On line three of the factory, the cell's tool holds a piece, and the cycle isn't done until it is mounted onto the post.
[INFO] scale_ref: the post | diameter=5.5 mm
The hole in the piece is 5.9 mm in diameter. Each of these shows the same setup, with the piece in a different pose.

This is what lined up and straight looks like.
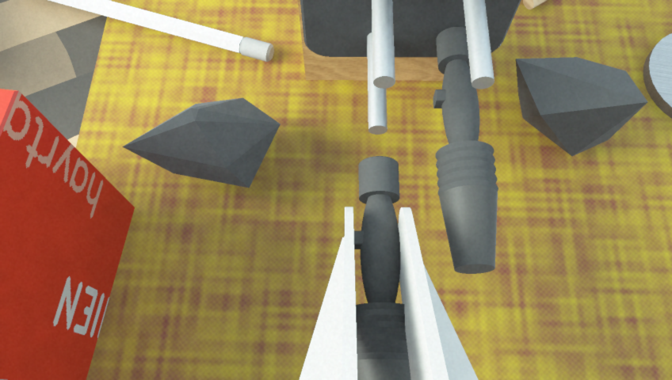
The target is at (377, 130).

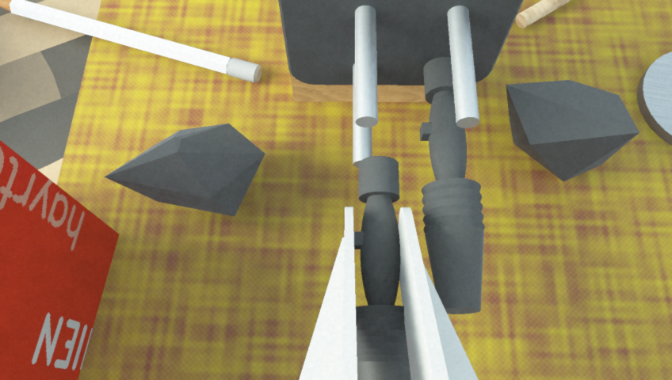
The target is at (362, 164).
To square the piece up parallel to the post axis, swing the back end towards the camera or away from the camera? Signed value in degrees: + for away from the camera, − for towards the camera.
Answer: -2

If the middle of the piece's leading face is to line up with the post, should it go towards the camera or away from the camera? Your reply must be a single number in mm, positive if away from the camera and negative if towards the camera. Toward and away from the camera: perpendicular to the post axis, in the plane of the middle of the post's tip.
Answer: 1.2

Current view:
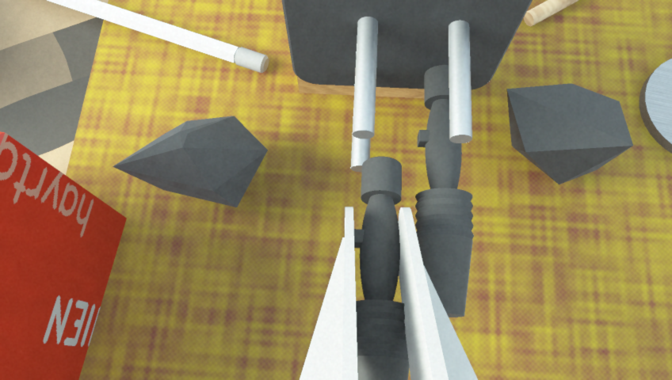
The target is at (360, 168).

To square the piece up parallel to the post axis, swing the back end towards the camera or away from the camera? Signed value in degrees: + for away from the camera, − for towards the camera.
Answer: 7

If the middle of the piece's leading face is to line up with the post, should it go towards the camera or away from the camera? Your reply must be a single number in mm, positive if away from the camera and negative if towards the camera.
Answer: 5.4

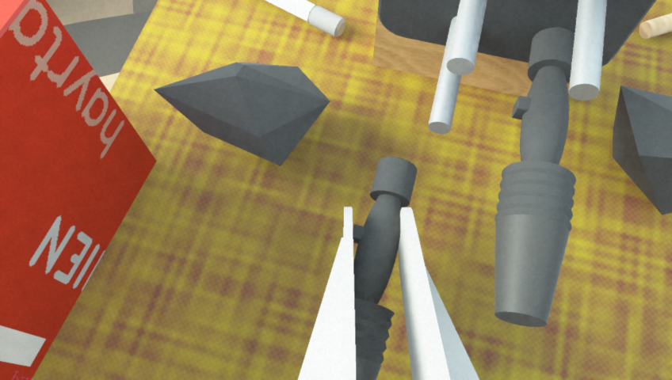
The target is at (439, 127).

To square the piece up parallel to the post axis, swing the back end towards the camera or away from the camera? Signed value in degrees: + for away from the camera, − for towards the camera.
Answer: -2

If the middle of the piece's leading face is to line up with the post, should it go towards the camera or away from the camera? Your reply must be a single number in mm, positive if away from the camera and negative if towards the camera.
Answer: -22.4

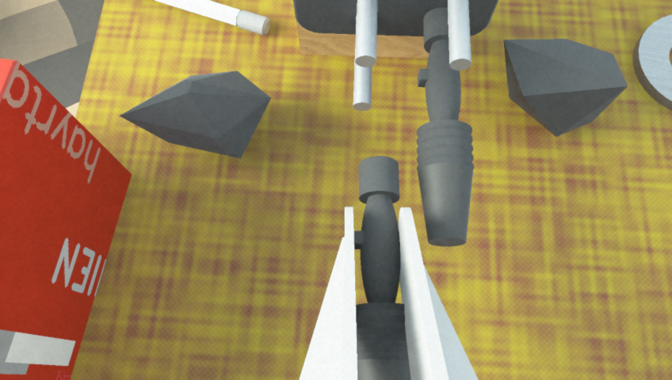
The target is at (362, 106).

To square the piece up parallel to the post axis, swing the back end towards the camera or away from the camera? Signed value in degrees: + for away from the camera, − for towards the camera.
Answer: 3

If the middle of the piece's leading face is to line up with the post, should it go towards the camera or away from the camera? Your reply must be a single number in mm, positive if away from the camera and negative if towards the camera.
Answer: 3.6

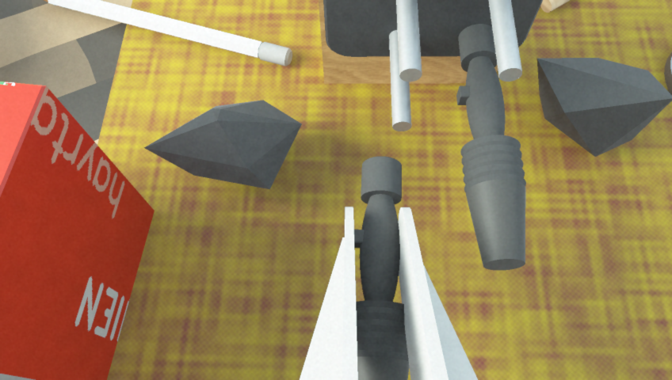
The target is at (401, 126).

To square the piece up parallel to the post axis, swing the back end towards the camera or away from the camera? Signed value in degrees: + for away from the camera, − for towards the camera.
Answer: 0

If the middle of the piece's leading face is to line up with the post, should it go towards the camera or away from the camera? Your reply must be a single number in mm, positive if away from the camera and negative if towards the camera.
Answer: -1.7

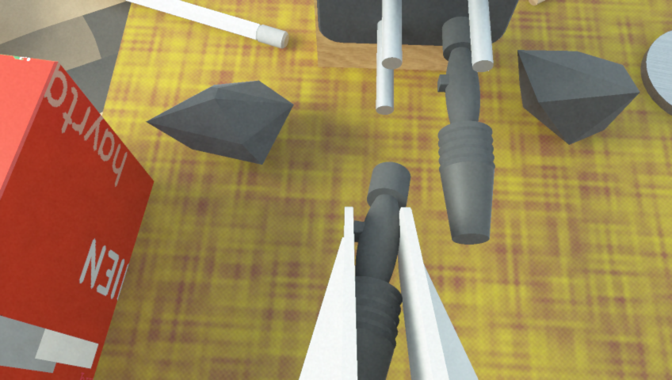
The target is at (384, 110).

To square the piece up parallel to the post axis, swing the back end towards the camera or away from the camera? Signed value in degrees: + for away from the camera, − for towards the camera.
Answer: 19

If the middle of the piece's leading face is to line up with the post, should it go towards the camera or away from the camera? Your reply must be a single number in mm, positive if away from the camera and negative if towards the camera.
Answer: 2.3
